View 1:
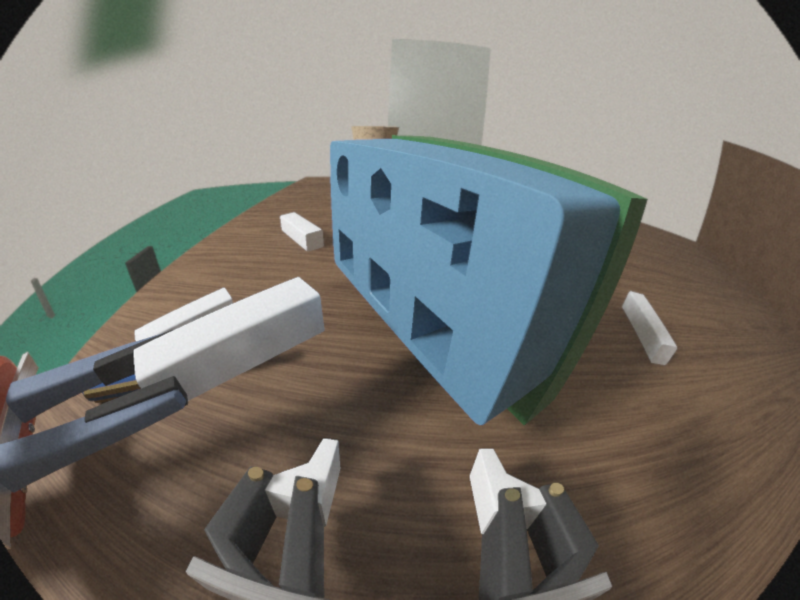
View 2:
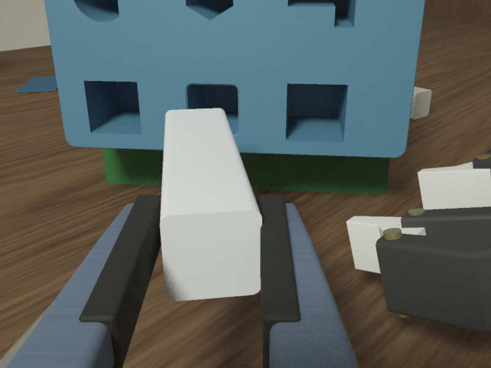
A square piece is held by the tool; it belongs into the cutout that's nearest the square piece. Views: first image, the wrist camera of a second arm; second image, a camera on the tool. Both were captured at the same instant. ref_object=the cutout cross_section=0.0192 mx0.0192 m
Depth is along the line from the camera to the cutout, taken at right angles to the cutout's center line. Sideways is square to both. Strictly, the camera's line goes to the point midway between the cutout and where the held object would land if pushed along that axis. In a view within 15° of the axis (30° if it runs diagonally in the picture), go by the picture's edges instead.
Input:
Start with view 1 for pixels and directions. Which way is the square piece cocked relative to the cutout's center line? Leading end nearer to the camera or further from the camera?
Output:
Further
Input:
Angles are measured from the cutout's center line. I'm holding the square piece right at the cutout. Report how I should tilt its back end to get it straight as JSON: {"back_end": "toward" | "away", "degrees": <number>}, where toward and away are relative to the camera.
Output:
{"back_end": "away", "degrees": 11}
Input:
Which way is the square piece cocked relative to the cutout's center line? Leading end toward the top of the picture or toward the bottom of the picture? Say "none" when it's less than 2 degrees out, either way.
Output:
Up
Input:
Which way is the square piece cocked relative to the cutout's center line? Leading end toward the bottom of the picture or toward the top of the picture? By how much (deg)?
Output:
Up, 7 degrees
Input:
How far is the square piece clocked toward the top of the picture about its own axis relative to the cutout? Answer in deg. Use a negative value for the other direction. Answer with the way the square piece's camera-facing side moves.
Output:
0
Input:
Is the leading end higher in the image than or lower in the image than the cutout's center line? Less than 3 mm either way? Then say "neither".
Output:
neither
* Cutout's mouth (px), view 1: (378, 284)
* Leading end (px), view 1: (310, 304)
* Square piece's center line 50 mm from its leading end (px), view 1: (198, 356)
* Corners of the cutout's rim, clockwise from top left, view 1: (369, 257), (389, 276), (388, 313), (369, 292)
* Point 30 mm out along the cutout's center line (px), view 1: (314, 302)
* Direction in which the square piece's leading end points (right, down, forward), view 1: [0.71, -0.37, 0.60]
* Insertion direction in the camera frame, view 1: [0.85, -0.26, 0.45]
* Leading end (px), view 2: (196, 137)
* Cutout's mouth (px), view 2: (212, 110)
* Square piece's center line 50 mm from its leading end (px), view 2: (205, 204)
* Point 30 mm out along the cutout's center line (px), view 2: (197, 135)
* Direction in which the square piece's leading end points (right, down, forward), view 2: [-0.14, -0.39, 0.91]
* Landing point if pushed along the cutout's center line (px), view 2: (213, 110)
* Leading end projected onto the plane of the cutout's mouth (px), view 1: (378, 285)
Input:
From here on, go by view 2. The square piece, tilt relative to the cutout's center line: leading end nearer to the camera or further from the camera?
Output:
Further
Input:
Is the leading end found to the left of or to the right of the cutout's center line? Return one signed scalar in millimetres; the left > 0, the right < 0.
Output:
-0.1
